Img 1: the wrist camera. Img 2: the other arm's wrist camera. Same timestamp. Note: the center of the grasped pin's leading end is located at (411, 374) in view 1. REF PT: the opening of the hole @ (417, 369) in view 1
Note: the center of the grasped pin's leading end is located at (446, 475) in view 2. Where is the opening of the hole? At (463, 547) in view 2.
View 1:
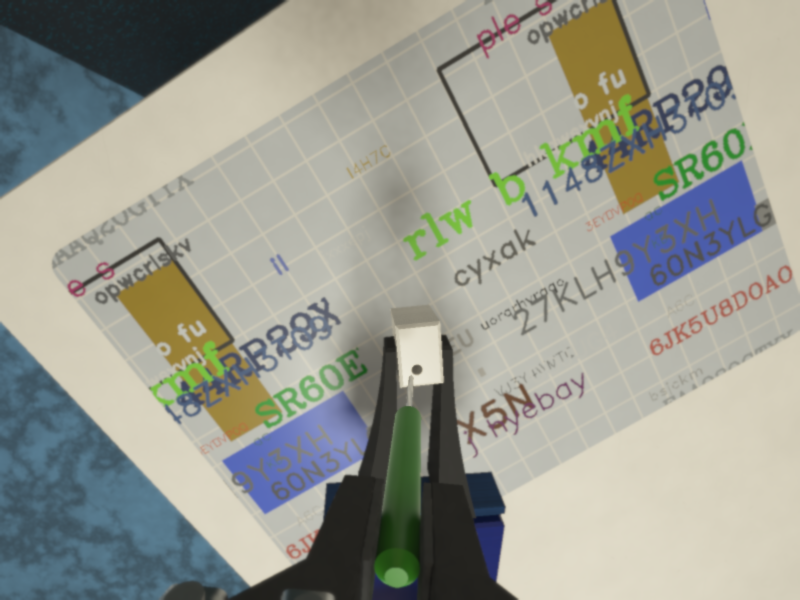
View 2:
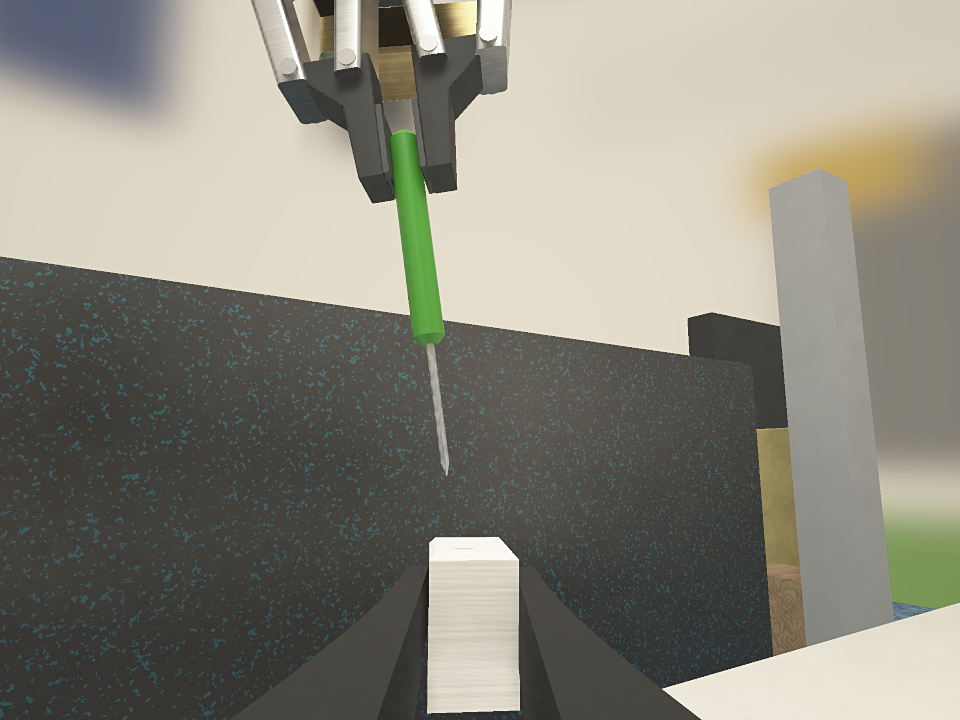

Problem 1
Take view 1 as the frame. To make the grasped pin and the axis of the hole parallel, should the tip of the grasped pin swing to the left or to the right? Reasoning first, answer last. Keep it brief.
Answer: Tip at (411, 374)
50 mm back along its center line: (405, 449)
If it were straight, that would be at (433, 452)
The difference has a component of 25.1 px to the left
At about 3.88 px/mm, that's 25.1 / 3.88 = 6.5 mm
Its back end leans asin(6.5 / 50) = 7° that way, so its tip points to the right
Answer: left
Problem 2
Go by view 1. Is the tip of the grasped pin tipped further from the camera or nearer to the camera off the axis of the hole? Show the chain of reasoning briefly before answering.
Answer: Tip at (411, 374)
50 mm back along its center line: (405, 449)
If it were straight, that would be at (433, 452)
The difference has a component of 10.1 px nearer to the camera
At about 3.43 px/mm, that's 10.1 / 3.43 = 2.9 mm
Its back end leans asin(2.9 / 50) = 3° that way, so its tip points further from the camera
Answer: further
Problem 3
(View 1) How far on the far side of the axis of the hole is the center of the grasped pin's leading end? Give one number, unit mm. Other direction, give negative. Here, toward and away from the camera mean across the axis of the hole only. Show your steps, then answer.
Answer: View 1: tip at (411, 374), hole at (417, 369)
View 2: tip at (446, 475), hole at (463, 547)
Let g be the gap along the axis, d the offset away from view 1's camera, and s the offset to the right in view 1
s ≈ -2.7 mm
In view 1 it looks 1.1 mm out along the axis: 0.4 g + 0.92 d + 0.02 s = 1.1
In view 2 it looks 16.1 mm out along the axis: 0.99 g - 0.13 d + 0.04 s = 16.1
Solving: g = 15.6 mm, d = -5.5 mm
Answer: -5.5
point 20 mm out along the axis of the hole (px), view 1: (423, 390)
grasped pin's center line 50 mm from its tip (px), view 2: (420, 272)
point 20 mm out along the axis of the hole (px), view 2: (464, 456)
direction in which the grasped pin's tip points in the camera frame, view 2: [0.14, 0.97, -0.18]
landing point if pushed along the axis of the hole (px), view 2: (446, 545)
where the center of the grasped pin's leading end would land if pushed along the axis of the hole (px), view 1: (407, 359)
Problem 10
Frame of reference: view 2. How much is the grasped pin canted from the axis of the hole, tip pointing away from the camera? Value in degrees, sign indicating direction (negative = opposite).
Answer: -1
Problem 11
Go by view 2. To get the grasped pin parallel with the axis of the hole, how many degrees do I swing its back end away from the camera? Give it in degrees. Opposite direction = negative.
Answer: -1
